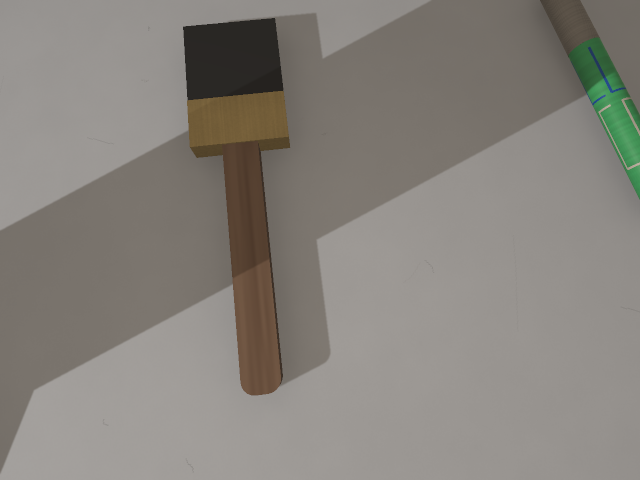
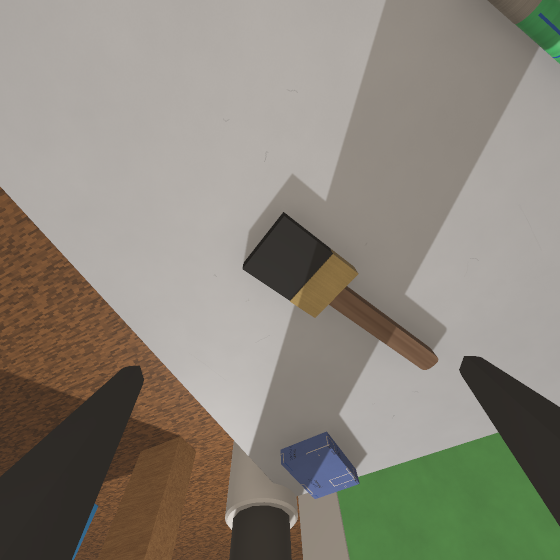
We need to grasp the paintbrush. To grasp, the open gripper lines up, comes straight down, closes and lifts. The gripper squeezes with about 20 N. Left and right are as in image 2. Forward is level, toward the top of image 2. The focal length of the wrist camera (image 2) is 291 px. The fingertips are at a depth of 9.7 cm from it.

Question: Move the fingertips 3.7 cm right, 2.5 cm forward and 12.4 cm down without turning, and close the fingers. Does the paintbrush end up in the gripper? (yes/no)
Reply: no

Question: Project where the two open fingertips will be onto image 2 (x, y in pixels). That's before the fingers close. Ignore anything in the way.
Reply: (261, 208) and (418, 205)
